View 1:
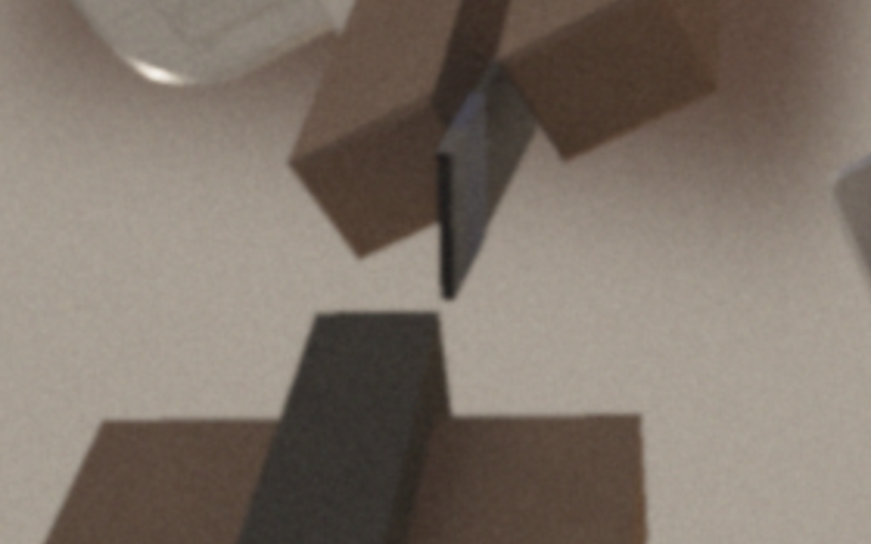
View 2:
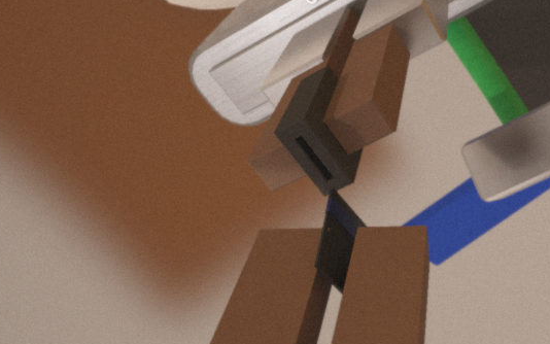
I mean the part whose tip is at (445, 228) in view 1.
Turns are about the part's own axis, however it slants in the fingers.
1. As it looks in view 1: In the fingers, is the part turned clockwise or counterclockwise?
Clockwise
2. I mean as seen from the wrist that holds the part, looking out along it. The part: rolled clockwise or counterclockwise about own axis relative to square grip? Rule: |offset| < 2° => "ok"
Counterclockwise
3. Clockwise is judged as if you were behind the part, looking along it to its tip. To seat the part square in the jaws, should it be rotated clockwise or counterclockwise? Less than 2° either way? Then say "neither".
Clockwise
